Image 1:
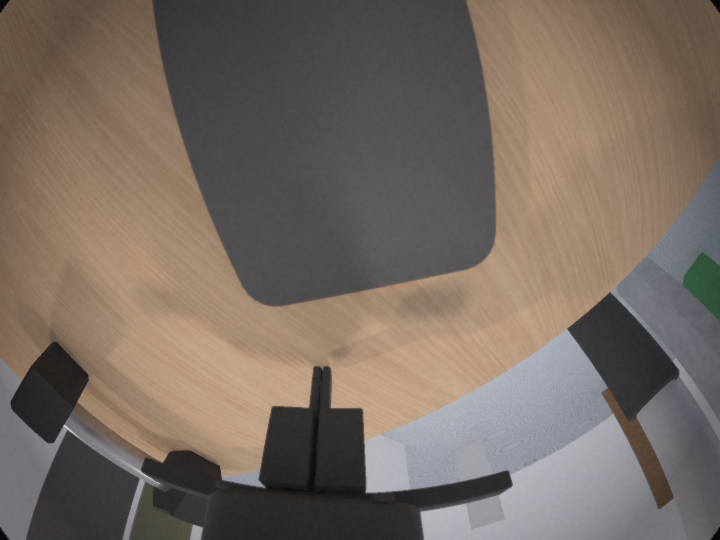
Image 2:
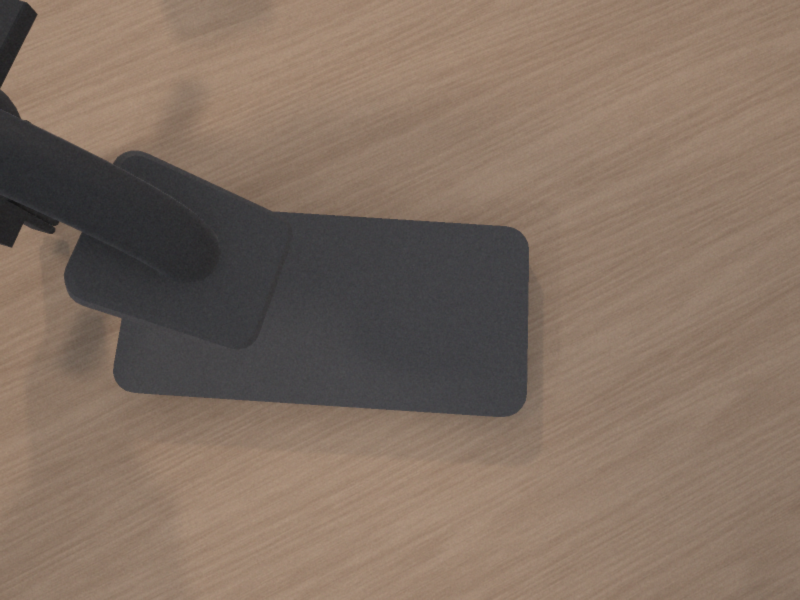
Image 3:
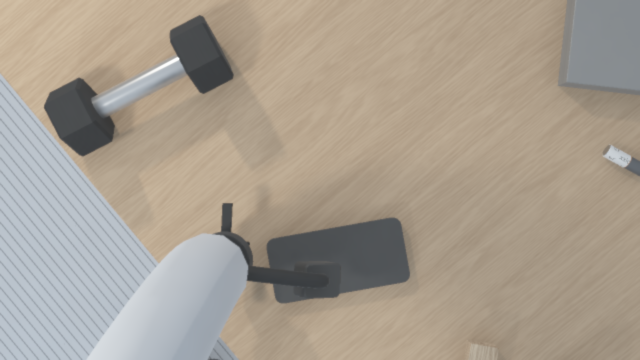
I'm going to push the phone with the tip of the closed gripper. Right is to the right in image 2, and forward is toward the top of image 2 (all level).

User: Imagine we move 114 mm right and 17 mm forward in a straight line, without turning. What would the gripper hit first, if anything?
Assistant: The phone
